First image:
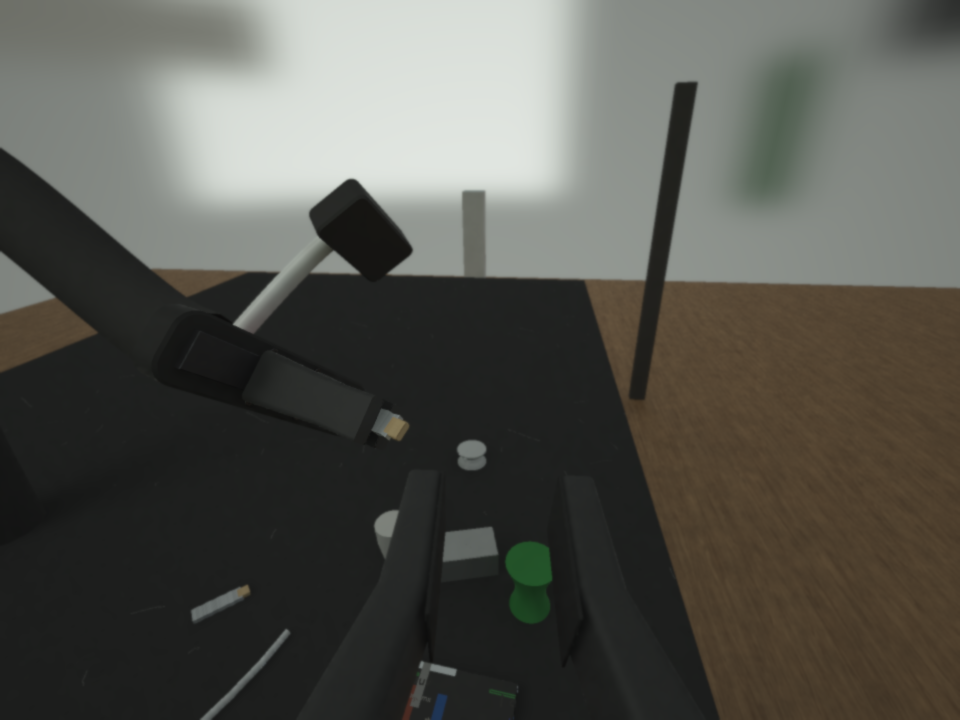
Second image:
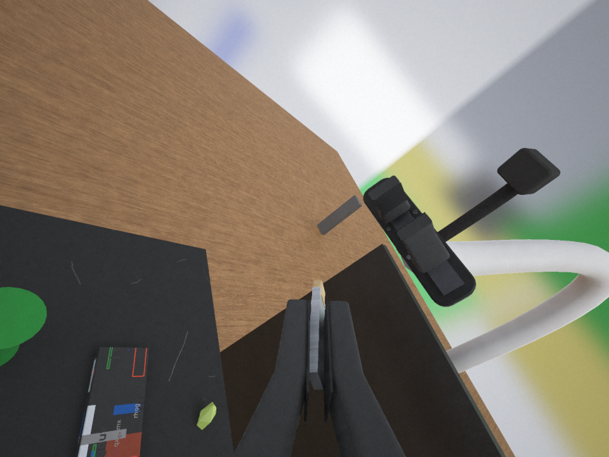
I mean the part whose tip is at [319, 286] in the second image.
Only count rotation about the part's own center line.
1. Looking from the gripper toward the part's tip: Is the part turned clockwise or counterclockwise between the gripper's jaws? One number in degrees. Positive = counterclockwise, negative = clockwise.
14
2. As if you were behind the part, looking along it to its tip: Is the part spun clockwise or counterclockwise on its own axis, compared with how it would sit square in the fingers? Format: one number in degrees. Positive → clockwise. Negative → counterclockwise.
-14
